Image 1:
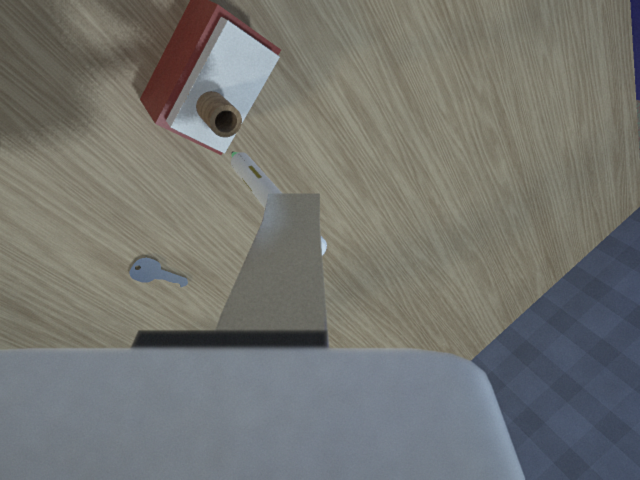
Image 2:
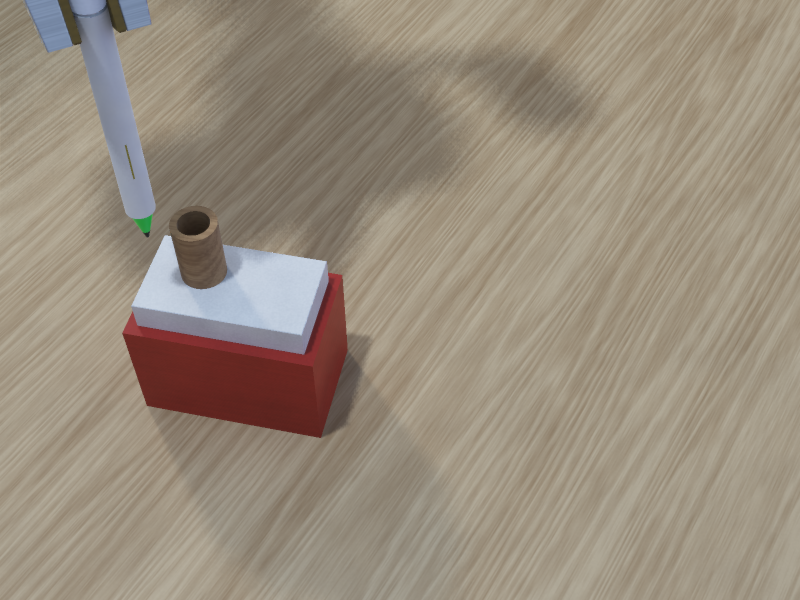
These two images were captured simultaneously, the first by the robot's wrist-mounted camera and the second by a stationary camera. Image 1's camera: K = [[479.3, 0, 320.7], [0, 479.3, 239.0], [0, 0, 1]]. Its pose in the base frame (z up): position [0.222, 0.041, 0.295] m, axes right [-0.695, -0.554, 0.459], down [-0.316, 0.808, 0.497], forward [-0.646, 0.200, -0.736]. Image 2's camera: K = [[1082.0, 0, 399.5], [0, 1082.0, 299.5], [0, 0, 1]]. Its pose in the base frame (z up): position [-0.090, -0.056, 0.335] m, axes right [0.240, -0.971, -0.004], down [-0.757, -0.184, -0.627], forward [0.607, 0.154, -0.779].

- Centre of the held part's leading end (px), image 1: [232, 152]
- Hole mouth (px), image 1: [226, 121]
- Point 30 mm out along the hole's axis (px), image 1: [248, 143]
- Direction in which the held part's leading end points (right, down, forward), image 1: [-0.44, -0.49, 0.75]
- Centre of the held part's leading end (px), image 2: [147, 236]
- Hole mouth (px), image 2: [193, 223]
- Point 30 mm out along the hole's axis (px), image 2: [178, 155]
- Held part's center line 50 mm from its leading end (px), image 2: [116, 113]
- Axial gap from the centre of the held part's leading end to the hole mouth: 1.7 mm
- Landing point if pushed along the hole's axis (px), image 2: [148, 239]
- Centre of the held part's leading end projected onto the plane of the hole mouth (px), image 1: [231, 151]

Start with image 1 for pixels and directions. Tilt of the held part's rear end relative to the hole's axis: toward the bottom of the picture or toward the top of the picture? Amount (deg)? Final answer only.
Up, 1 degree

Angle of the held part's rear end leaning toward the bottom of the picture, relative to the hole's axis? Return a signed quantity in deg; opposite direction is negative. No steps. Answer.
-1

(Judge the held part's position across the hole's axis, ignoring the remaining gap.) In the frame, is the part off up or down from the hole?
down

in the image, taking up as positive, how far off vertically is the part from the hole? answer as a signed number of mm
-15.1 mm

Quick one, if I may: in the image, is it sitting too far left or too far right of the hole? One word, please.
right

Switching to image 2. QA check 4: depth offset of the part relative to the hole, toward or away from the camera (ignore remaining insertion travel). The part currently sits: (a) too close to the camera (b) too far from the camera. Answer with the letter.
a

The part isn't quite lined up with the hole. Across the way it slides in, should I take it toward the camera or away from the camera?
away
